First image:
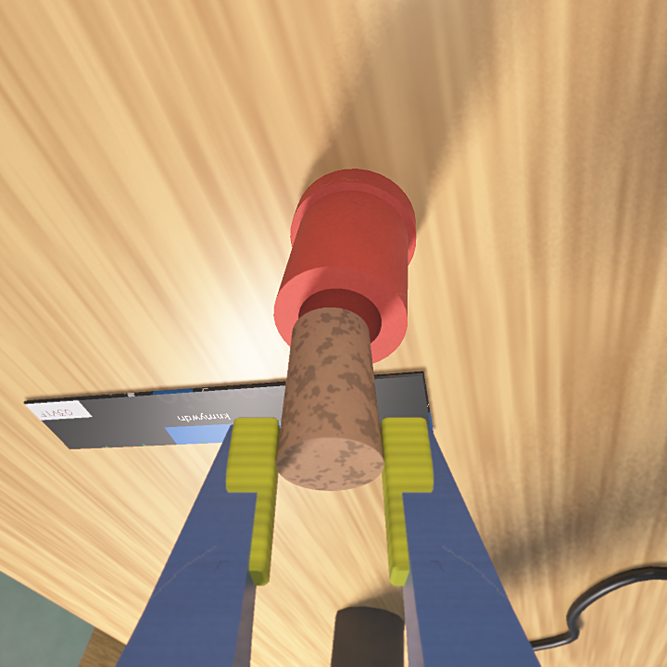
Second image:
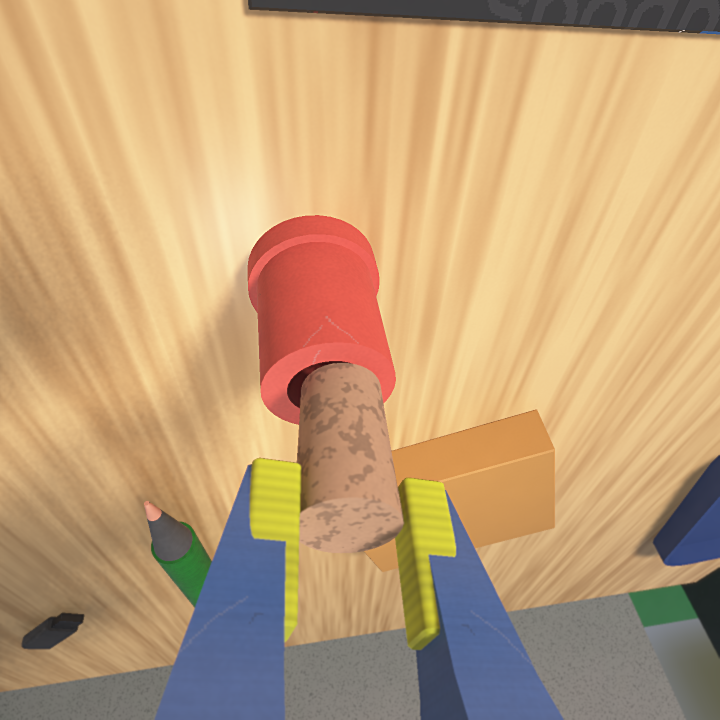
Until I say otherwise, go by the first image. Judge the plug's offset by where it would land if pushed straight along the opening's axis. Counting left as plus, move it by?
-1.4 mm
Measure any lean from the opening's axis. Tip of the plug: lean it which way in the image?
Right
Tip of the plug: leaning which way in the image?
Left
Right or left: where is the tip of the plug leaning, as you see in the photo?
left
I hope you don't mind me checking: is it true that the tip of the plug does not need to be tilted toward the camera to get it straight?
Yes
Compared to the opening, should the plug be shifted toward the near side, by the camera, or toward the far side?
Toward the near side, 2.2 mm.
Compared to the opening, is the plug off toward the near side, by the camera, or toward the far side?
Toward the far side, 2.2 mm.
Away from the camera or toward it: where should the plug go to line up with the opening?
Toward it
